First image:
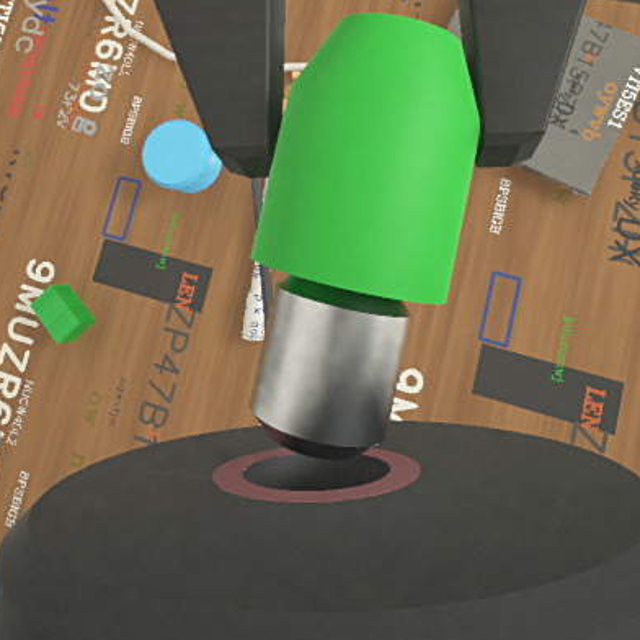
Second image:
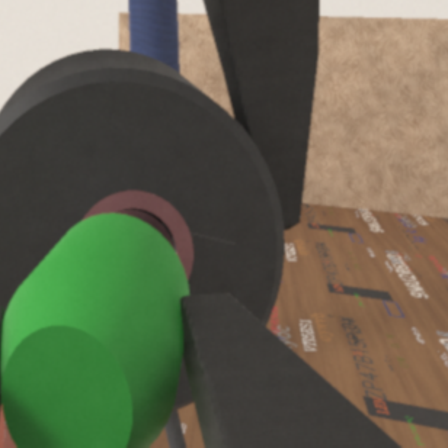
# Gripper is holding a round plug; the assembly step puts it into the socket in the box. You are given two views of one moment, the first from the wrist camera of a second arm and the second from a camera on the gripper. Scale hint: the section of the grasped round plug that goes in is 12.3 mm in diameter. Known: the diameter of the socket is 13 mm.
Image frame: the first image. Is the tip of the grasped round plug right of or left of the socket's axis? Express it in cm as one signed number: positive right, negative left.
0.0

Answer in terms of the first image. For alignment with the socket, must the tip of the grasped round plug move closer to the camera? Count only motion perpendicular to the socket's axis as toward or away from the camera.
No

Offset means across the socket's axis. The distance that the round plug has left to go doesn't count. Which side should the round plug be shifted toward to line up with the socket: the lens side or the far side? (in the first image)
the far side

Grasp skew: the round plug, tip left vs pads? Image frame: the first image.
Yes

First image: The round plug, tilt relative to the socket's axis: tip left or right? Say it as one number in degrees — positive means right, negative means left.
-14

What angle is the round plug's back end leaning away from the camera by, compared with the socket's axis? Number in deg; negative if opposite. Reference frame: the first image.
-8

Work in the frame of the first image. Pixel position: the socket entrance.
[316, 469]

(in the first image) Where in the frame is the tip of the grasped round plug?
[313, 438]

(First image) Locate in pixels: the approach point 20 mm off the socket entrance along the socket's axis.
[312, 240]

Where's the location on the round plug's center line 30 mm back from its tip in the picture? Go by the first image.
[385, 104]

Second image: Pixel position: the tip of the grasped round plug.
[135, 251]

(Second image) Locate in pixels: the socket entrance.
[133, 253]

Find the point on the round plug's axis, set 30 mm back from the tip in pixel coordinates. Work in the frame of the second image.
[84, 360]

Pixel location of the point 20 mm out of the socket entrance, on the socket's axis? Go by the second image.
[150, 333]

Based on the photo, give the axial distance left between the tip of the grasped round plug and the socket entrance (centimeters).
0.3 cm

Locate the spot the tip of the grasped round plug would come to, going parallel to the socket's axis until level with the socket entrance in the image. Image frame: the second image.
[133, 242]

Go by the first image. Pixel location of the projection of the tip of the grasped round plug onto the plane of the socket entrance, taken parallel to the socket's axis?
[313, 474]

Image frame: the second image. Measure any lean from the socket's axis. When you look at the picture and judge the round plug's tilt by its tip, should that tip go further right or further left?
The tip should go further left.

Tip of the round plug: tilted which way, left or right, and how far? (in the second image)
13° to the right
